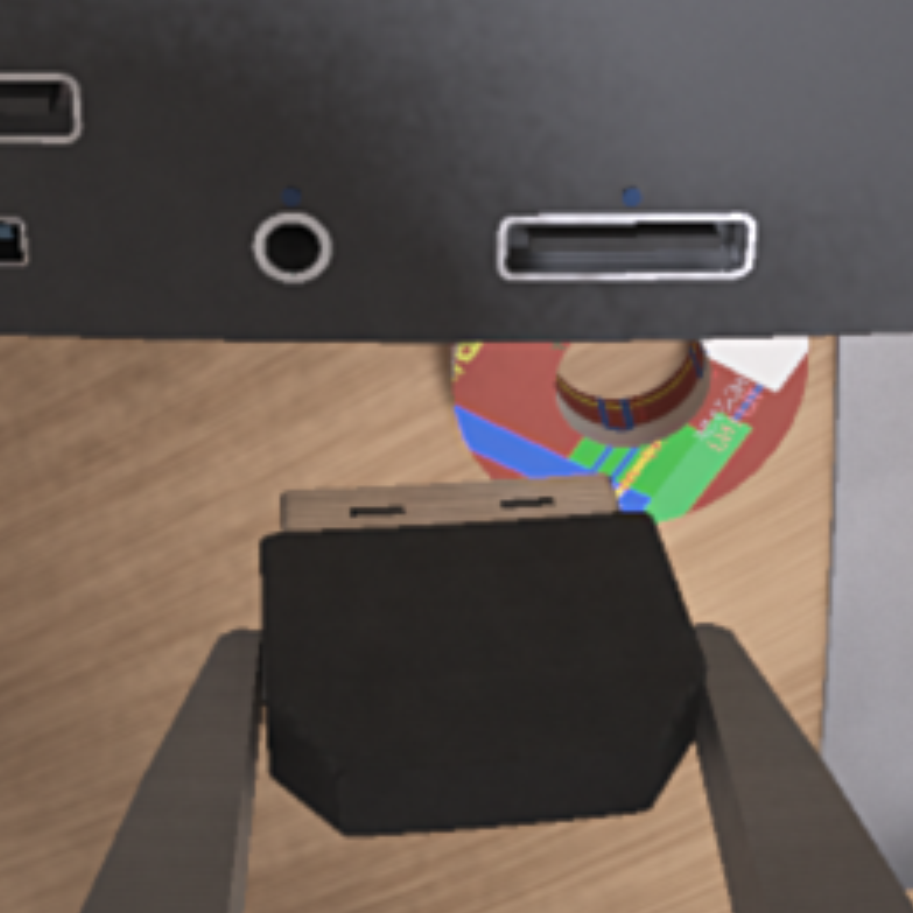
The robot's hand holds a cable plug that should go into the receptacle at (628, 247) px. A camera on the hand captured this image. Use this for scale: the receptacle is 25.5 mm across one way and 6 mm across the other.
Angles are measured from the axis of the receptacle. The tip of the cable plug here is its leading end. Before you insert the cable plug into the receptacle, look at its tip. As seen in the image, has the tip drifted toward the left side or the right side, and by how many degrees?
The left side, 4 degrees

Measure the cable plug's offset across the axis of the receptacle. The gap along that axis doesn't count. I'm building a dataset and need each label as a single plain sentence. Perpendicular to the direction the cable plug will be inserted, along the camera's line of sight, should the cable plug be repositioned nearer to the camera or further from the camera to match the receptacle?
It should be repositioned further from the camera.

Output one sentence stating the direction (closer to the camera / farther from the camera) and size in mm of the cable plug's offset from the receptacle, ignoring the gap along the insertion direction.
The cable plug is 4.1 mm closer to the camera.

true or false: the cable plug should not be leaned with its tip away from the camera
false

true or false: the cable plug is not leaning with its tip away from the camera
true
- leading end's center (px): (446, 508)
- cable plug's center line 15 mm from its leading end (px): (472, 646)
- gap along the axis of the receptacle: 45.7 mm
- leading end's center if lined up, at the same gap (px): (711, 500)
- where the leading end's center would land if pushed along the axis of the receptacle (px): (431, 249)
